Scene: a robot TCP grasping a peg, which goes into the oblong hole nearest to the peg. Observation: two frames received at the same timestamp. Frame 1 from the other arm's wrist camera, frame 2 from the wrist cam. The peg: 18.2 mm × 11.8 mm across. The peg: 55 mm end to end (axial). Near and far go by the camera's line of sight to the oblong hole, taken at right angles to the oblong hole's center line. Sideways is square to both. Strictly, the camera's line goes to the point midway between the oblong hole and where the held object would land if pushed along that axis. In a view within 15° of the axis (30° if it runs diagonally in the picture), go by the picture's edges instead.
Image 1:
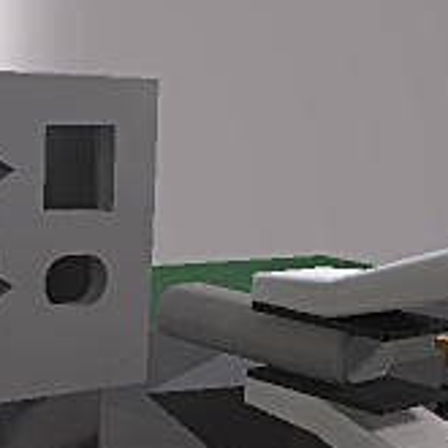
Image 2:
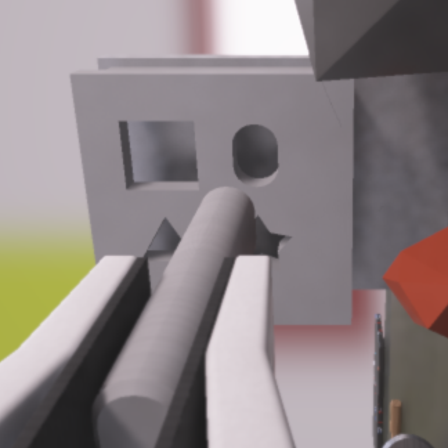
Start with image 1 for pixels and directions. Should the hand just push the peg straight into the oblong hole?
Yes. It's lined up and straight, so guide it straight in.
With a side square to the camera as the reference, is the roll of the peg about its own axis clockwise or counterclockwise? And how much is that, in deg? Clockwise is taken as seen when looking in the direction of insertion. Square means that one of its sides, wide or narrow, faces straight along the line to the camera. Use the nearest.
15 degrees counterclockwise
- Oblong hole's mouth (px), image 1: (76, 281)
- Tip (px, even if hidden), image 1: (182, 308)
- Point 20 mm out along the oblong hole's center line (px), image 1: (126, 293)
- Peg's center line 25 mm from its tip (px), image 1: (259, 328)
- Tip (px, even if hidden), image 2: (229, 222)
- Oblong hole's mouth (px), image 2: (255, 156)
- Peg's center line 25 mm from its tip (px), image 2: (202, 292)
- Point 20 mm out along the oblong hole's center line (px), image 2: (243, 184)
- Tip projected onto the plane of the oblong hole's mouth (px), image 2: (256, 156)
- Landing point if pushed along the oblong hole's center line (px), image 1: (76, 282)
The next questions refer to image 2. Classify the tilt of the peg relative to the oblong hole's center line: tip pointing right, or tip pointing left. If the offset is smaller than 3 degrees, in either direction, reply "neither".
neither
